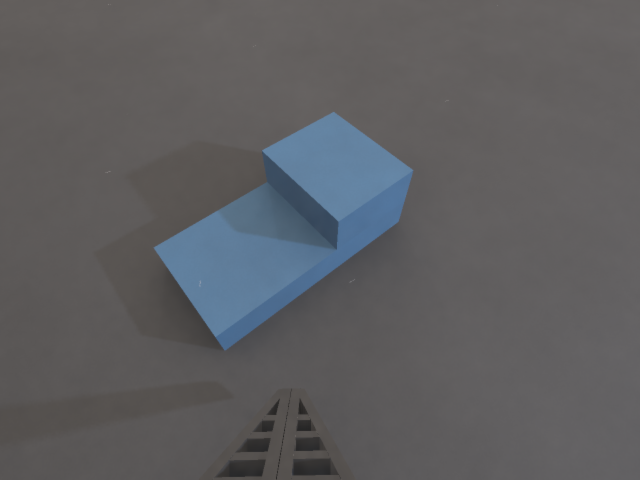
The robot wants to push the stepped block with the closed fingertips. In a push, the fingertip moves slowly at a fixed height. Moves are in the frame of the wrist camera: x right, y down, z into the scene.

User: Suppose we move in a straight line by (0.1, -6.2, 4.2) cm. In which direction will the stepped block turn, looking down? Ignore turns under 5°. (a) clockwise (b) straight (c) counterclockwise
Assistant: a

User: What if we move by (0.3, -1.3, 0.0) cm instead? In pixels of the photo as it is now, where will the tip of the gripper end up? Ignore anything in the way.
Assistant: (300, 362)
